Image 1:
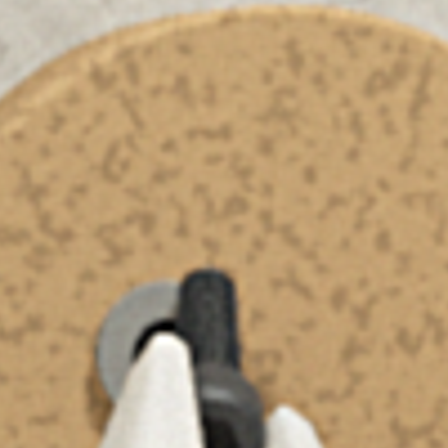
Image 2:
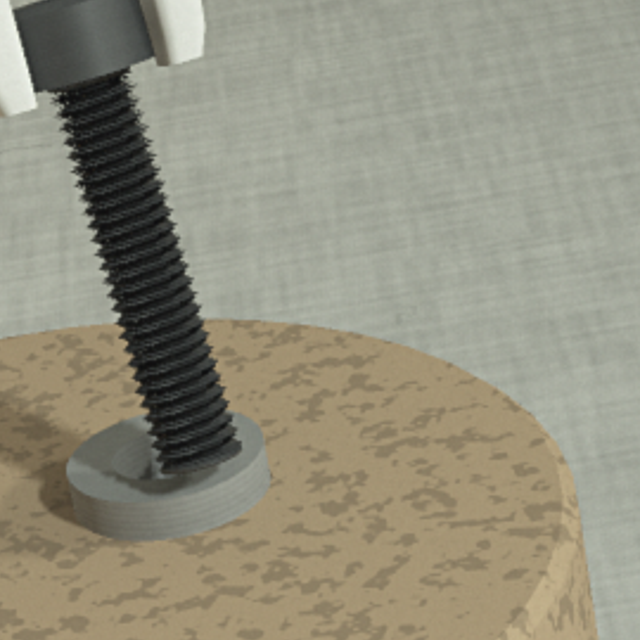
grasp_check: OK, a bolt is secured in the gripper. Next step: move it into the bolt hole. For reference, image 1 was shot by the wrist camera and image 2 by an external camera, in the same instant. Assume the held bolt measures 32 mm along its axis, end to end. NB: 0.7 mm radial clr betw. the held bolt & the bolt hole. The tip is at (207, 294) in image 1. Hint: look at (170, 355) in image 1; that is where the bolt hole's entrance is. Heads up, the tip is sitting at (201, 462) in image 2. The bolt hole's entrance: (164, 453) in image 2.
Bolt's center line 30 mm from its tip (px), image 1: (208, 431)
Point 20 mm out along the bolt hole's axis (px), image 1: (205, 388)
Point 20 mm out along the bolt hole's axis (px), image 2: (112, 189)
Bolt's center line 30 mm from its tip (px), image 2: (74, 31)
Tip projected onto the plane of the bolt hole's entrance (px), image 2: (206, 488)
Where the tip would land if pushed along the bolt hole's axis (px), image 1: (203, 292)
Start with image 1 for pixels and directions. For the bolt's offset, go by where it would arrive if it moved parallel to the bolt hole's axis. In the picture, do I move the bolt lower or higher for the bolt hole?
Move it lower in the picture.
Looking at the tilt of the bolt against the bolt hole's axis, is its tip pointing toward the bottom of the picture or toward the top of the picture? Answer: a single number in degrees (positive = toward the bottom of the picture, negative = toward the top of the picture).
-15
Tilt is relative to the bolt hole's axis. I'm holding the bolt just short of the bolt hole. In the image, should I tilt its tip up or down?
Down
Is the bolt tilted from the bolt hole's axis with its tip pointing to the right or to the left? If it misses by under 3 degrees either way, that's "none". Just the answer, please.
Right
